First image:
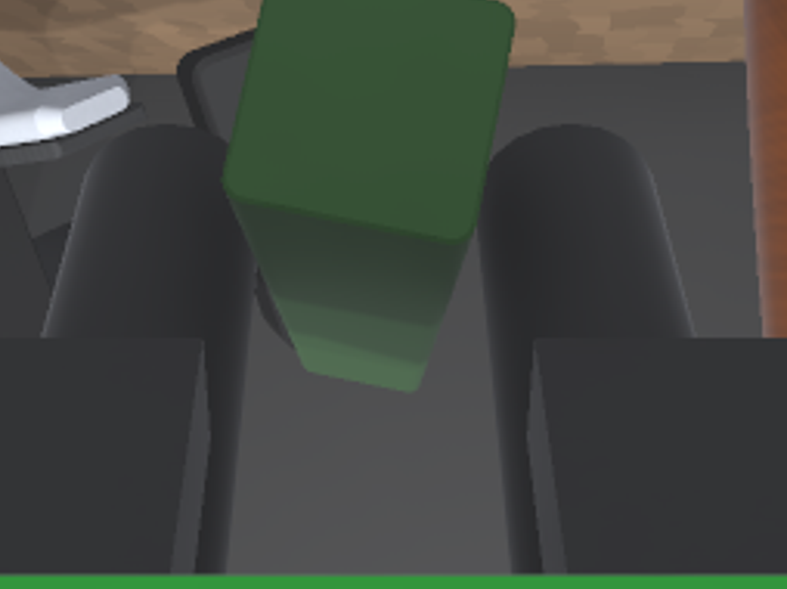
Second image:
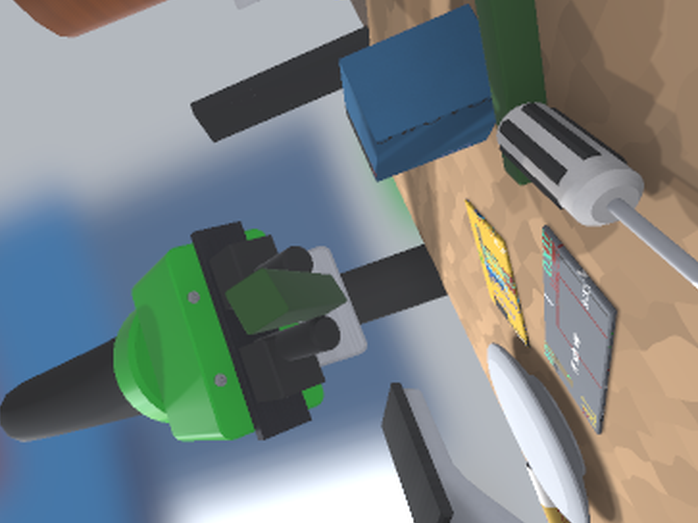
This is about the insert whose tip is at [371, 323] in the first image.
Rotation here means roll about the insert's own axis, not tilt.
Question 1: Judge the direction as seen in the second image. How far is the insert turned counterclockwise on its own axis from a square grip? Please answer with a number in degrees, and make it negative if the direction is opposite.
12
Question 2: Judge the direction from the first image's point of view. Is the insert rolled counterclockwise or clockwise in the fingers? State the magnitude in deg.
clockwise, 12 degrees
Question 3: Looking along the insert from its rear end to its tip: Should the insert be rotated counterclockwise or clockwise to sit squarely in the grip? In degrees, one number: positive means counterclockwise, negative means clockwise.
12
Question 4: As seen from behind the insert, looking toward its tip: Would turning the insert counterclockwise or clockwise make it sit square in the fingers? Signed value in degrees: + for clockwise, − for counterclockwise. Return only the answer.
-12
